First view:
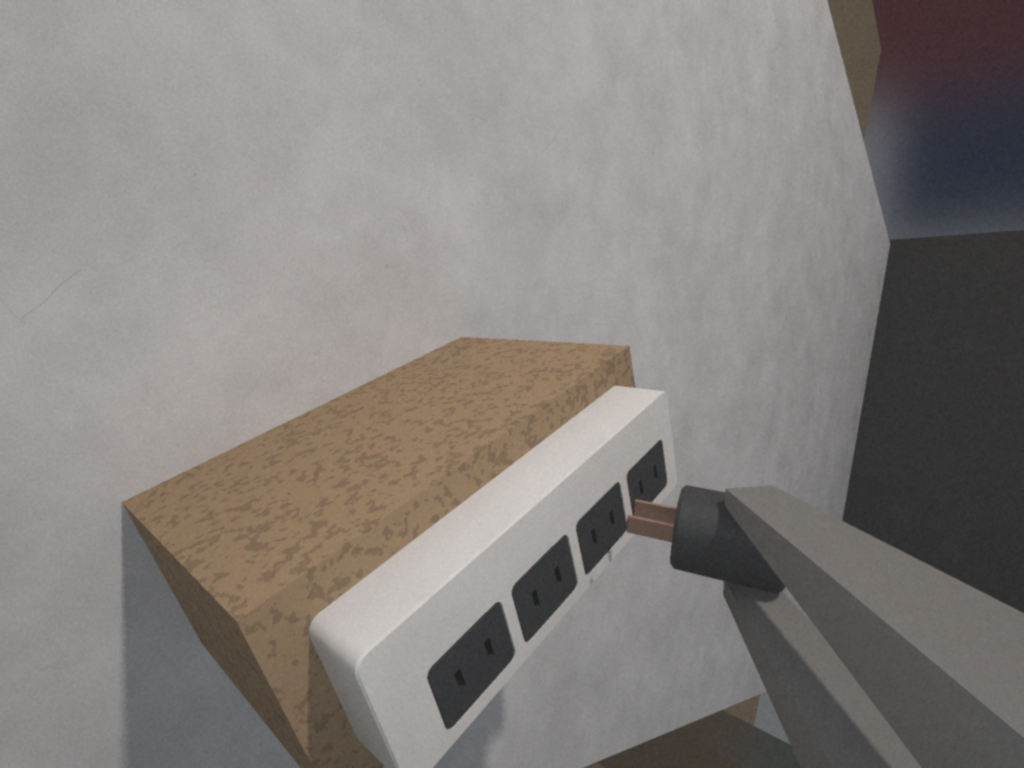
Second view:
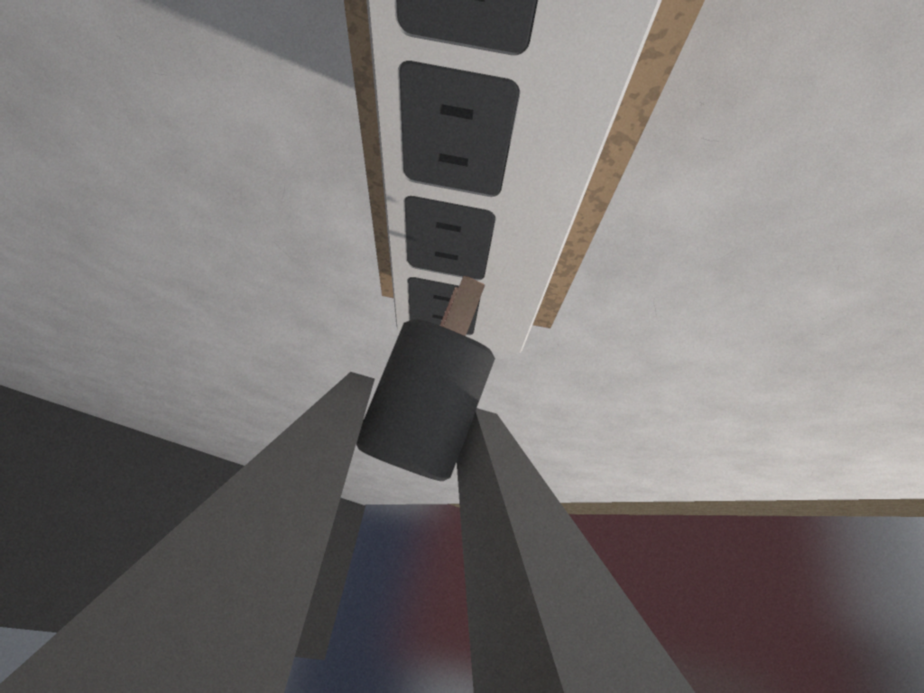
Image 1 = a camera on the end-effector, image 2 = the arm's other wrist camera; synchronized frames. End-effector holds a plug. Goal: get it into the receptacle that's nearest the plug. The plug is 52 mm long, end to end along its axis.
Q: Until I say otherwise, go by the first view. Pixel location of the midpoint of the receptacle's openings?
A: [603, 527]
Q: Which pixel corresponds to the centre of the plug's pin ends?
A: [630, 515]
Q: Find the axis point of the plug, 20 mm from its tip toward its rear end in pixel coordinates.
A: [687, 527]
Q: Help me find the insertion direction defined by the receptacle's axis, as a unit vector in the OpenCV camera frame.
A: [-0.73, -0.09, 0.68]
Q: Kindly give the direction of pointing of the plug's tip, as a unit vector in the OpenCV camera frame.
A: [-0.92, -0.12, 0.38]
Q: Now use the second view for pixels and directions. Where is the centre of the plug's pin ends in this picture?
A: [469, 285]
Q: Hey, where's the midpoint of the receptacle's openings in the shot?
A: [447, 242]
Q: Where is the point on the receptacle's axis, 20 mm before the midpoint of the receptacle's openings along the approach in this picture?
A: [433, 298]
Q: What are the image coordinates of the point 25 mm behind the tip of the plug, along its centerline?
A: [437, 368]
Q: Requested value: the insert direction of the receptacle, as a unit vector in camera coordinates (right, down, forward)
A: [0.18, -0.86, 0.47]
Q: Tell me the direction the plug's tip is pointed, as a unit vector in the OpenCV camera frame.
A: [0.36, -0.92, 0.17]
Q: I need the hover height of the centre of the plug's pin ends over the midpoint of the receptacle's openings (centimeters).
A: 1.3 cm
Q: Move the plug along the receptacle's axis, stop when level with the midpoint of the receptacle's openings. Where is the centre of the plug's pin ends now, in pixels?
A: [477, 250]
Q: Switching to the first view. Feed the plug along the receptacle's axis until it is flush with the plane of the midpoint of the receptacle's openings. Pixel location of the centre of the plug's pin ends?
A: [601, 506]
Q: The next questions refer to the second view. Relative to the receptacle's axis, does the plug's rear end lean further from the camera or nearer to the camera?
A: Further
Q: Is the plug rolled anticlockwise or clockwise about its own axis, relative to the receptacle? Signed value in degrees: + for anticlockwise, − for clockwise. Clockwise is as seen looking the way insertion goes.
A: -12
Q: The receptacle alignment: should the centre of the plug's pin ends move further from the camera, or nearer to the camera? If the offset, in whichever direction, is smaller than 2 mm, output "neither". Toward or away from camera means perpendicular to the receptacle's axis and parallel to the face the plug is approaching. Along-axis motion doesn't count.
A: neither
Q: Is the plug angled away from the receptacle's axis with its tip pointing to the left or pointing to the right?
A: Right
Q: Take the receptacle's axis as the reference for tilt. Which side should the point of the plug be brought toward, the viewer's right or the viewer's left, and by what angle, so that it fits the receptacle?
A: The viewer's left, 8°
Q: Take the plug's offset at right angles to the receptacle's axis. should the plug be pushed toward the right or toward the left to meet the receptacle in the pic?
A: toward the left
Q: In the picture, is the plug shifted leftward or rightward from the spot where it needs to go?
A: It's shifted rightward.
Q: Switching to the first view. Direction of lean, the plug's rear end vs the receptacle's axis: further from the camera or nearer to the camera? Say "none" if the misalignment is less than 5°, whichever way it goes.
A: Further
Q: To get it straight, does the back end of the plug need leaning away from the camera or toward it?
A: Toward the camera
